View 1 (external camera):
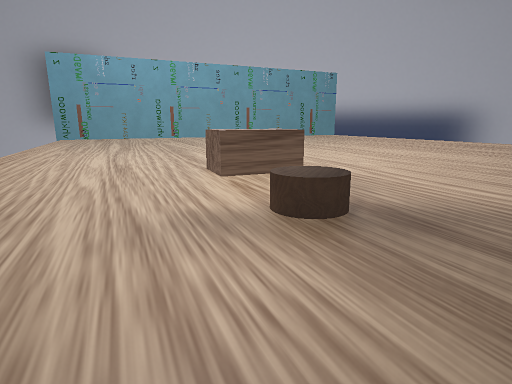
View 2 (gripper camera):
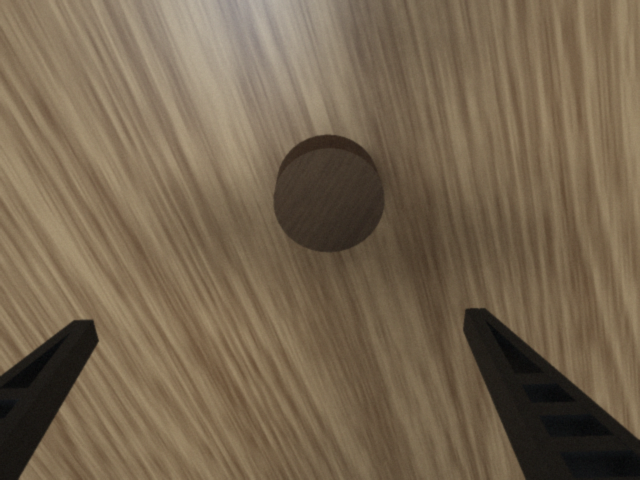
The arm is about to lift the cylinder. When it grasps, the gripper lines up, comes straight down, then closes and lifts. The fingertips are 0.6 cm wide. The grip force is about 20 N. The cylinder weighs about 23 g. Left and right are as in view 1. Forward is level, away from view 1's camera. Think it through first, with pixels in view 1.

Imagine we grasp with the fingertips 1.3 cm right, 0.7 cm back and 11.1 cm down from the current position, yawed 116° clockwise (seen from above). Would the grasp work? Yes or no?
Open fingertips: (288, 205) and (315, 176)
Their height above the table: 1.2 cm
Way in: clear.
The fingers overlap it by 1.0 cm from their tips.
Width at the pads: 4.6 cm
Once gripped, the pads press on it head-on.
Weight: about 23 g
Center of mass: (309, 189), 0.3 cm horizontally from the middle of where it's gripped
The pads can hold that.
Answer: Yes
